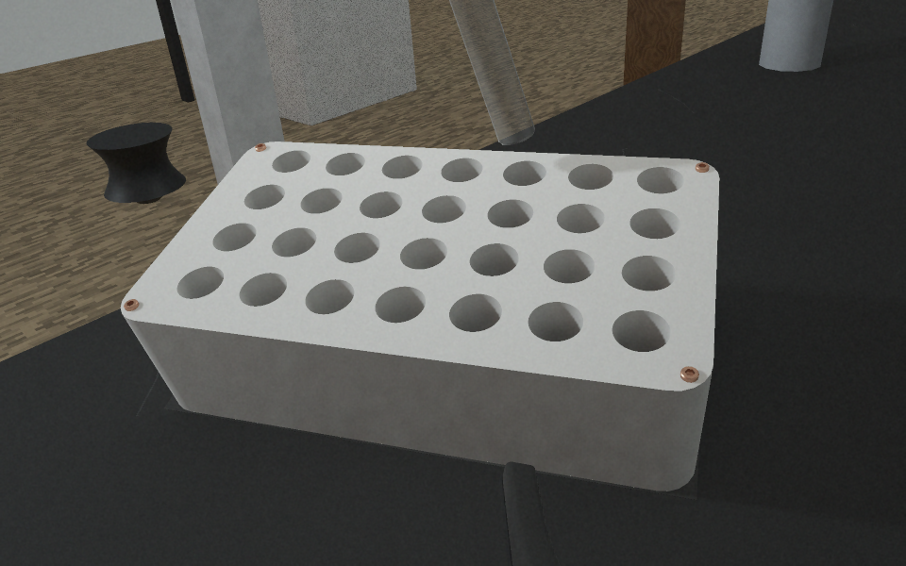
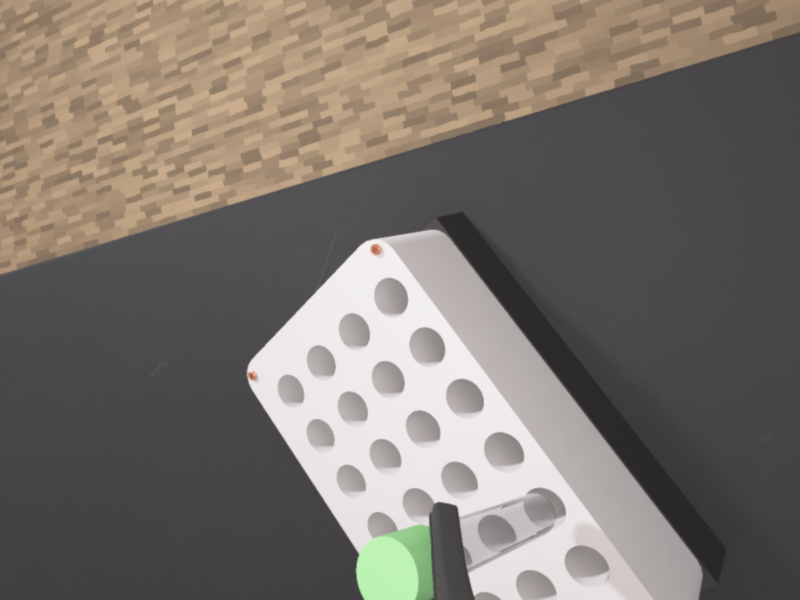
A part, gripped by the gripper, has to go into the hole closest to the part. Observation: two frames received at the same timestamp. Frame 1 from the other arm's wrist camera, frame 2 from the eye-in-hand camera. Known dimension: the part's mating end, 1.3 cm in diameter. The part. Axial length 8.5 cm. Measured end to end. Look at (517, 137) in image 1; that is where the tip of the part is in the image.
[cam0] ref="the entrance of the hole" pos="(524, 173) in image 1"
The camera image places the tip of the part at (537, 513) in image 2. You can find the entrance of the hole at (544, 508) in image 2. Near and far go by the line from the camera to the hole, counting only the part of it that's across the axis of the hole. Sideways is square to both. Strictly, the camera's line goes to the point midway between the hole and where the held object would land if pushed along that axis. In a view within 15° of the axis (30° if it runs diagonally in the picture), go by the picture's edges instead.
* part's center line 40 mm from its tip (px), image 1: (478, 21)
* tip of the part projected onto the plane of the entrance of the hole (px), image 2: (548, 497)
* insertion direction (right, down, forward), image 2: [0.51, -0.18, 0.84]
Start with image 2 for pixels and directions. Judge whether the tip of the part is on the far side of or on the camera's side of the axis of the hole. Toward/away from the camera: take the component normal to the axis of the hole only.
camera's side
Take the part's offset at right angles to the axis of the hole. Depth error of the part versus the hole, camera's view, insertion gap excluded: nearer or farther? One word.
nearer
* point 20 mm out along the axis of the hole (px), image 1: (520, 122)
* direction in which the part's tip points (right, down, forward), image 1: [0.35, 0.82, 0.46]
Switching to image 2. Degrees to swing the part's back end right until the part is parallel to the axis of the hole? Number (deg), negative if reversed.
12
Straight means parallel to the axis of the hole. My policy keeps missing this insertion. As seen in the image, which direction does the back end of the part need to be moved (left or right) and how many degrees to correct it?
Right, 12 degrees
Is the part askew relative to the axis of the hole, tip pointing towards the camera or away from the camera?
away
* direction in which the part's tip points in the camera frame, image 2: [0.55, 0.14, 0.82]
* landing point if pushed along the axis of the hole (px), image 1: (519, 166)
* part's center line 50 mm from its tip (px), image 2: (464, 543)
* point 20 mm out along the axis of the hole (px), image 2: (524, 537)
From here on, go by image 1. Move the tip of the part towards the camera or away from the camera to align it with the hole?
towards
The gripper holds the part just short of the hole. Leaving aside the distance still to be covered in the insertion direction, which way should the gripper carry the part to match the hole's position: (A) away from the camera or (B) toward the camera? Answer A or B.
B
